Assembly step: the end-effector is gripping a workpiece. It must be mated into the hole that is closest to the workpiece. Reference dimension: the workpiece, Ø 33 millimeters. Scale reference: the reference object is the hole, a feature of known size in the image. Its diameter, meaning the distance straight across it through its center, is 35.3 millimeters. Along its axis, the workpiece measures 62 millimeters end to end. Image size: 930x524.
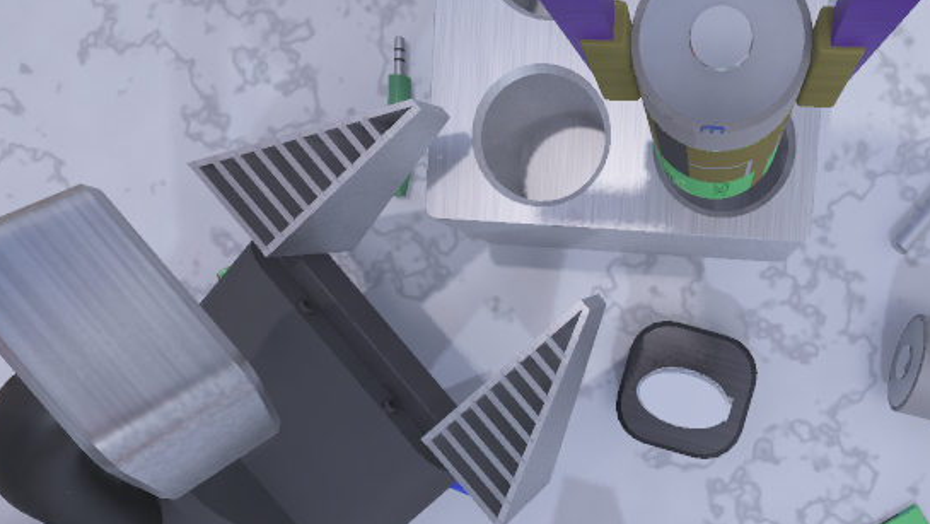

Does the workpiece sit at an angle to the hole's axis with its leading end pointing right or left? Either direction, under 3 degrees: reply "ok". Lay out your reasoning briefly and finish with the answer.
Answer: Leading end at [715, 137]
50 mm back along its center line: [719, 64]
If it were straight, that would be at [719, 64]
The difference has a component of 0.0 px left
At about 5.11 px/mm, that's 0.0 / 5.11 = 0.0 mm
Its upper end leans asin(0.0 / 50) = 0° that way
Answer: ok
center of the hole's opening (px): [724, 145]
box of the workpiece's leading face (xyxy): [654, 74, 777, 198]
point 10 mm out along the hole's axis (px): [725, 134]
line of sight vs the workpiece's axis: 16 degrees
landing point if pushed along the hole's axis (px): [715, 140]
